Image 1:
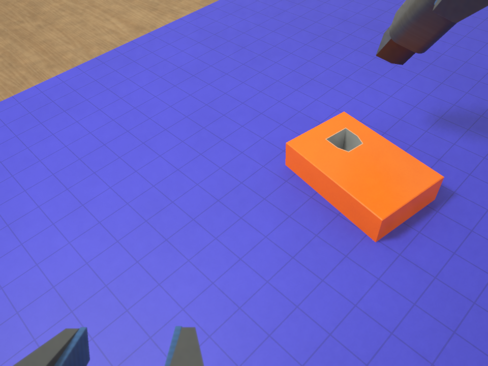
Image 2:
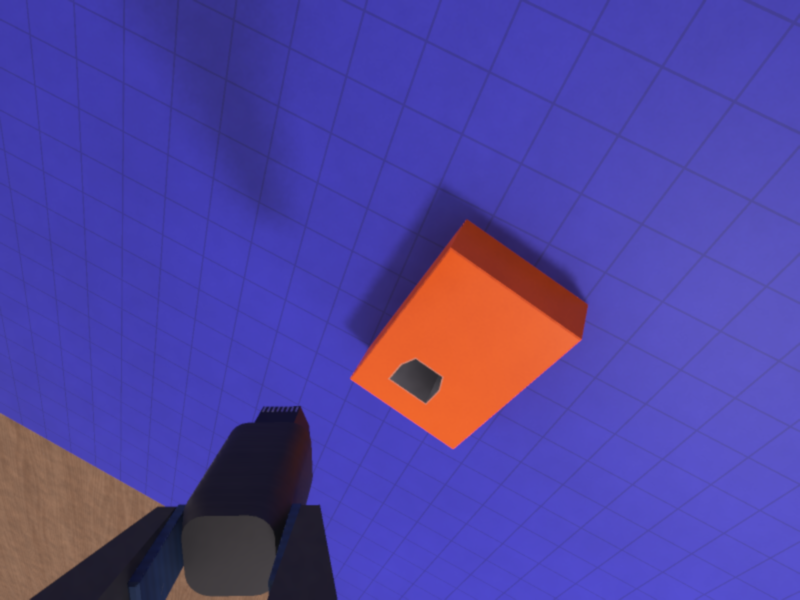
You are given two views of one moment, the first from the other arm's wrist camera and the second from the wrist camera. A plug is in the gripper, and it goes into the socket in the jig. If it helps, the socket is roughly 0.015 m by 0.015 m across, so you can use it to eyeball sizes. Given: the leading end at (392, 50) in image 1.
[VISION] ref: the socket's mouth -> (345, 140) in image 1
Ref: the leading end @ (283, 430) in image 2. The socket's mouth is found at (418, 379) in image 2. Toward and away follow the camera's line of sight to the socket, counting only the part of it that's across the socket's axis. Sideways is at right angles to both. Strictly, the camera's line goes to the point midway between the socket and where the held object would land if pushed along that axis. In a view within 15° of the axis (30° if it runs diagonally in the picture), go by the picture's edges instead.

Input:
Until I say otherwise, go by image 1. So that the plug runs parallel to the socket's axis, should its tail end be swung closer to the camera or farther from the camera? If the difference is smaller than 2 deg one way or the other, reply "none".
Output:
farther
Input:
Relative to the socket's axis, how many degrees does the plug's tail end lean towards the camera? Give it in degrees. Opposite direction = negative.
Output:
24
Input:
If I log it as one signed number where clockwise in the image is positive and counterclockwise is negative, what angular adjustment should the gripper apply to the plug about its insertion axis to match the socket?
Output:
33°
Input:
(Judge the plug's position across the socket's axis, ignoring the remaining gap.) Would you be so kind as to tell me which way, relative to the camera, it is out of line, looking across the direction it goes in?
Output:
Away from the camera
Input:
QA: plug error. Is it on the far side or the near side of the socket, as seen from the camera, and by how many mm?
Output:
Far side, 23.0 mm
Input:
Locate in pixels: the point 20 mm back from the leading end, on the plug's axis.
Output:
(415, 27)
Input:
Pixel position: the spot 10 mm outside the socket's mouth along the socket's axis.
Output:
(347, 126)
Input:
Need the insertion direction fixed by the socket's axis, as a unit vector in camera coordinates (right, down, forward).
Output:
[0.06, 0.68, 0.73]
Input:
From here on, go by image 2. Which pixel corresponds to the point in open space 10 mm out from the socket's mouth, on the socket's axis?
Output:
(408, 400)
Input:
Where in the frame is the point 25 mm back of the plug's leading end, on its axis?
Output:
(264, 475)
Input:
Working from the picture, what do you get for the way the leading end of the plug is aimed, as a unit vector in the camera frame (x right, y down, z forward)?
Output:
[-0.01, -0.21, 0.98]
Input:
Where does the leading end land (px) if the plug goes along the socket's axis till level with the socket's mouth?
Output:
(348, 336)
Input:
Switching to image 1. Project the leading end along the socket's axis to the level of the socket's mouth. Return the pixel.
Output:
(377, 119)
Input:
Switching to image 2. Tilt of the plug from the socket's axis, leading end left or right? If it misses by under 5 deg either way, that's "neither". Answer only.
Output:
left
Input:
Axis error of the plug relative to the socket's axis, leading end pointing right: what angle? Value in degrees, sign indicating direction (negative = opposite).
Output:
-8
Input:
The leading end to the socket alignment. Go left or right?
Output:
right
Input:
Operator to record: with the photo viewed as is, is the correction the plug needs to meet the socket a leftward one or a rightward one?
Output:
Rightward
